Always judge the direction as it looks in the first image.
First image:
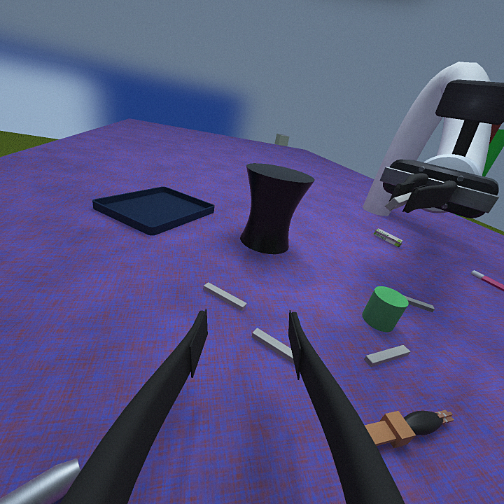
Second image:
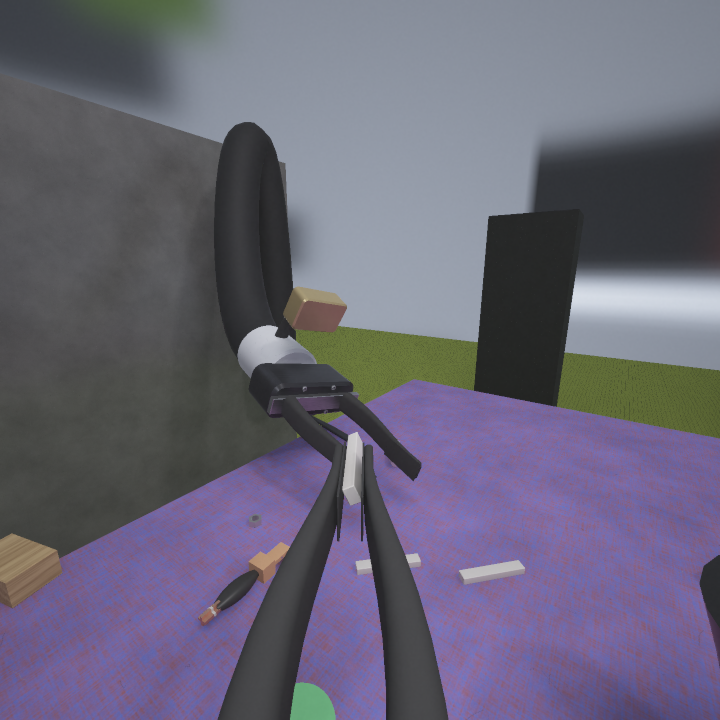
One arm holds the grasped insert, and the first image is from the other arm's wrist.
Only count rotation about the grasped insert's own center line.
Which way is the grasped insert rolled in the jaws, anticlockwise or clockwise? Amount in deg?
clockwise, 24.3°

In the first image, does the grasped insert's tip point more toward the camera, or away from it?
toward
